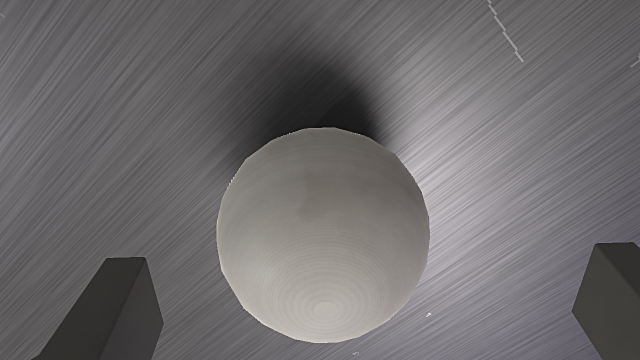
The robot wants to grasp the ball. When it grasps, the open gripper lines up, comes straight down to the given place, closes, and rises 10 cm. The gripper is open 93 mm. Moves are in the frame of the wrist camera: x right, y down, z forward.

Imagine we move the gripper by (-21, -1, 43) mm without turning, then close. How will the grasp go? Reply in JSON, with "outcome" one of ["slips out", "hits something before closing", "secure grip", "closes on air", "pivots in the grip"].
{"outcome": "secure grip"}
